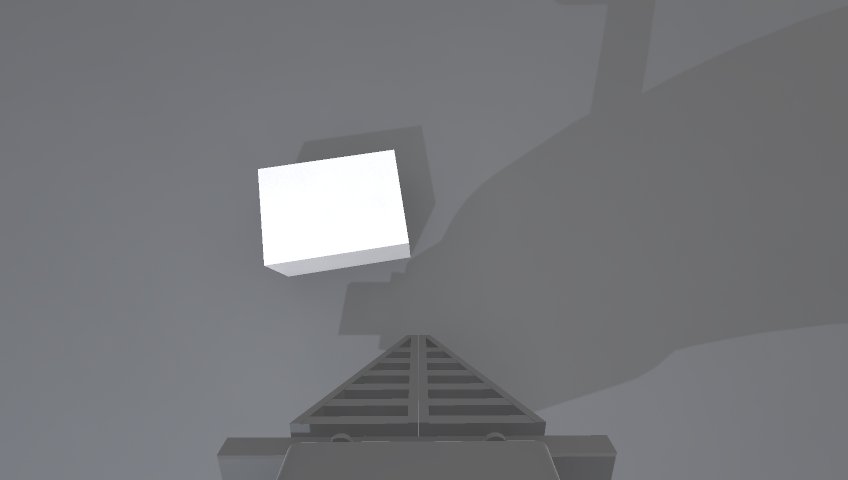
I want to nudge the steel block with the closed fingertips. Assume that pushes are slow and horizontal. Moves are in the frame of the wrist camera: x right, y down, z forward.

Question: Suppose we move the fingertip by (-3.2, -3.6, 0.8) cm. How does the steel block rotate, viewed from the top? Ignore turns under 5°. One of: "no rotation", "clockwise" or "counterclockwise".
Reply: clockwise
